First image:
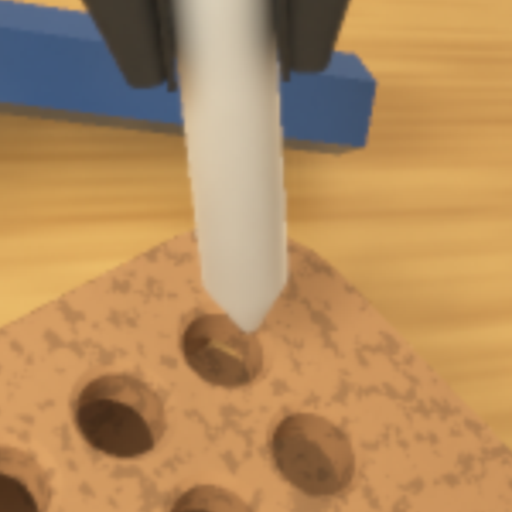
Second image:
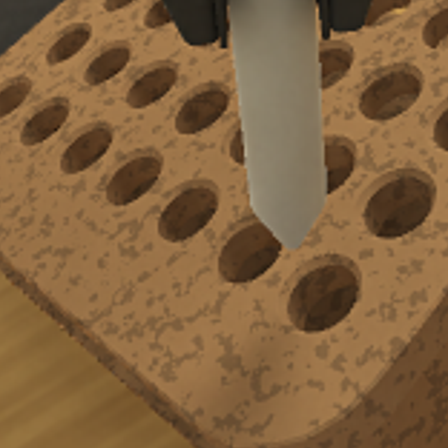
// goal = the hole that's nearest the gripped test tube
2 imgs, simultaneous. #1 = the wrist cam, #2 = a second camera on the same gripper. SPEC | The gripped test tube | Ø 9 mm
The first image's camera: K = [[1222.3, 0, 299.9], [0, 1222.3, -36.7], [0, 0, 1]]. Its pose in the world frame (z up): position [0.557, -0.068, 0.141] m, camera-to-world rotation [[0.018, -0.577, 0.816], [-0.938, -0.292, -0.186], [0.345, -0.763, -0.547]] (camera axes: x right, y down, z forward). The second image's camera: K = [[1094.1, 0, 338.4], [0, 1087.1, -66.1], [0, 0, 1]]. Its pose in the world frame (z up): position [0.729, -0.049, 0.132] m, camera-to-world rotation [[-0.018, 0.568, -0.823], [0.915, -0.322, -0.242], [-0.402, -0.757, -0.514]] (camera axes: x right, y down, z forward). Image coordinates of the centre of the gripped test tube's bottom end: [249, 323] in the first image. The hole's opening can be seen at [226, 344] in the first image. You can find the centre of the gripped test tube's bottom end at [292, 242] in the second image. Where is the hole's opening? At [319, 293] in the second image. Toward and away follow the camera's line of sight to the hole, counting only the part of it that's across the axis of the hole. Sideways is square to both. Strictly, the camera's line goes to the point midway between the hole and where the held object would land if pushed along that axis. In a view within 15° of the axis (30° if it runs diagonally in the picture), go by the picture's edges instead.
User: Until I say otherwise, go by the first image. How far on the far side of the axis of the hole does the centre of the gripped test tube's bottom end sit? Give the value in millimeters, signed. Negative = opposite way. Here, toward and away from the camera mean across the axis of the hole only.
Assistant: -2
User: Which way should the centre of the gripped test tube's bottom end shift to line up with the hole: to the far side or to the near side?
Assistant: far side
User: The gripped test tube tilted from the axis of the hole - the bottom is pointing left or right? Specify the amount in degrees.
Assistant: 20.8 deg right
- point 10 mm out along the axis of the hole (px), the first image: [255, 288]
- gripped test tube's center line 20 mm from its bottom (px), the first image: [238, 190]
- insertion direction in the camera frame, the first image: [-0.35, 0.76, 0.55]
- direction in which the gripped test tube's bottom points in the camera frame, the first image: [0.03, 0.82, 0.57]
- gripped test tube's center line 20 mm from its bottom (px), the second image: [282, 124]
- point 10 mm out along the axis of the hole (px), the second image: [284, 243]
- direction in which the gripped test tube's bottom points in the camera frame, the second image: [0.03, 0.82, 0.57]
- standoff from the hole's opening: 7 mm
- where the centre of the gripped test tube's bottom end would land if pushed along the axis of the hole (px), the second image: [316, 277]
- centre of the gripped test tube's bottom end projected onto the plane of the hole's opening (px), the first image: [228, 363]
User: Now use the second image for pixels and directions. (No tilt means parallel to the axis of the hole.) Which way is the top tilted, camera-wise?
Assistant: Toward the camera.
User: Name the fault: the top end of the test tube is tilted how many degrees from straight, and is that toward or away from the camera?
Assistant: 11.6 degrees toward the camera
